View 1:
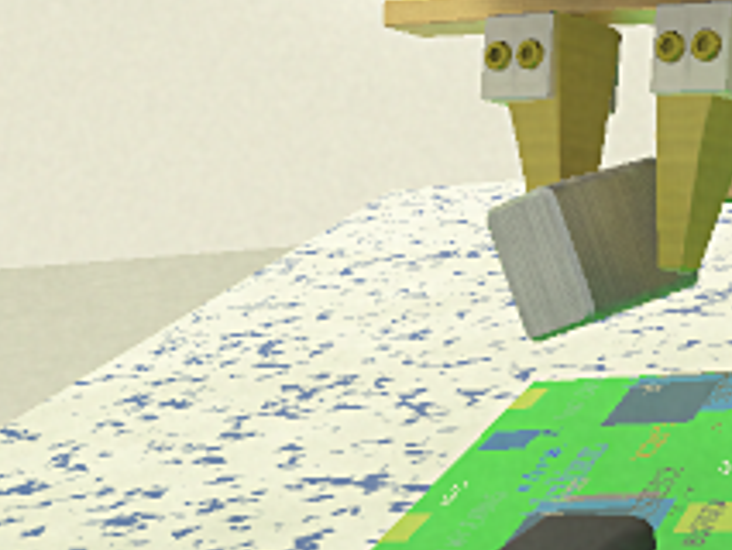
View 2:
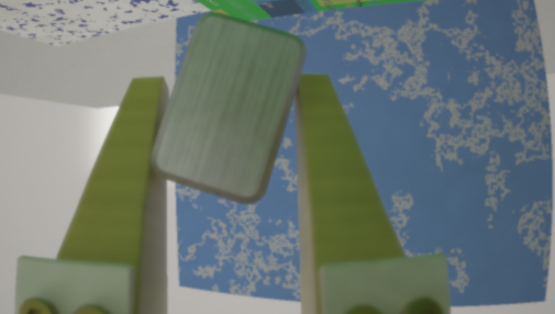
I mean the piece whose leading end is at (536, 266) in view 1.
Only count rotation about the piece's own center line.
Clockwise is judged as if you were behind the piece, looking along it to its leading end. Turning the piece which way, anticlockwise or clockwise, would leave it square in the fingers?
Anticlockwise
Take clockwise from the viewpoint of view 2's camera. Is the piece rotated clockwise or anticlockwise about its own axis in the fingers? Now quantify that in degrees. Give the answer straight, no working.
Clockwise, 18°
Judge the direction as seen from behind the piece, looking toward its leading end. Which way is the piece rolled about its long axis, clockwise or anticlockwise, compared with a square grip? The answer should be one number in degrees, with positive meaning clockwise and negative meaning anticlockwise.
+18
